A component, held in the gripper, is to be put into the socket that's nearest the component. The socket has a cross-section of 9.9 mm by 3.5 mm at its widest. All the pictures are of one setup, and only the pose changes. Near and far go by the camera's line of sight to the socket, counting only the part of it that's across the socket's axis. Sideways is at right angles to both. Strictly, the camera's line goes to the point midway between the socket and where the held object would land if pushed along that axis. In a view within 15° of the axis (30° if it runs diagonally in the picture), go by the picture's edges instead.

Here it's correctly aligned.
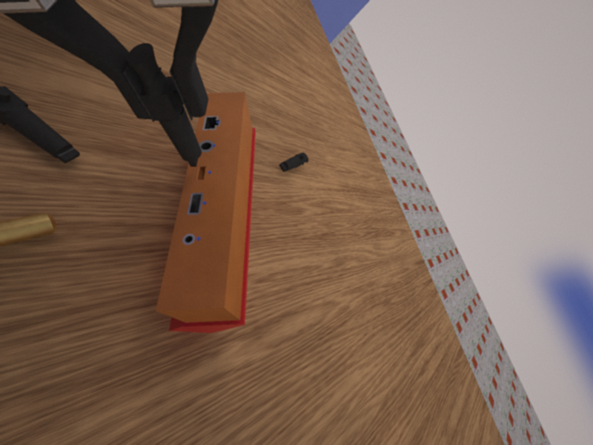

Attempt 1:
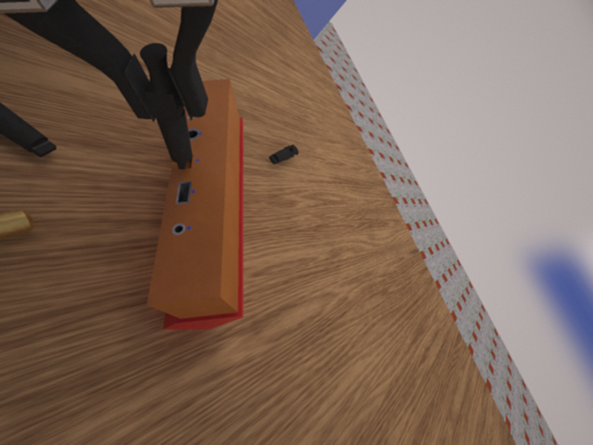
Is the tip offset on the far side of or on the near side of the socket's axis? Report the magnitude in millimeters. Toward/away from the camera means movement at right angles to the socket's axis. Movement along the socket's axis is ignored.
near side, 2.4 mm

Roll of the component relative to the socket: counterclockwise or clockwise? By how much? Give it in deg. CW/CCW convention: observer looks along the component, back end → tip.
clockwise, 4°

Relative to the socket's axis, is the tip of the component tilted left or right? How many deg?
left, 11°
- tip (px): (183, 163)
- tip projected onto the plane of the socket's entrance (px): (185, 166)
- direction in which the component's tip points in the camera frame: [-0.16, 0.56, 0.82]

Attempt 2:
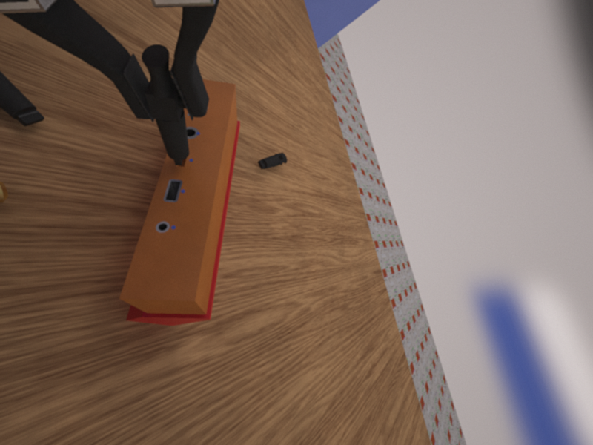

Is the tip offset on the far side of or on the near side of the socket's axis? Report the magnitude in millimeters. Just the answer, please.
near side, 2.5 mm

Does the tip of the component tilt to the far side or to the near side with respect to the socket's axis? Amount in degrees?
far side, 2°

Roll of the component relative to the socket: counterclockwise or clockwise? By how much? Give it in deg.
counterclockwise, 2°

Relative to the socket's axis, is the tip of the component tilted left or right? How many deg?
left, 4°
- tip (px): (180, 159)
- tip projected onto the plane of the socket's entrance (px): (181, 163)
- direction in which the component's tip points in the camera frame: [-0.23, 0.47, 0.85]
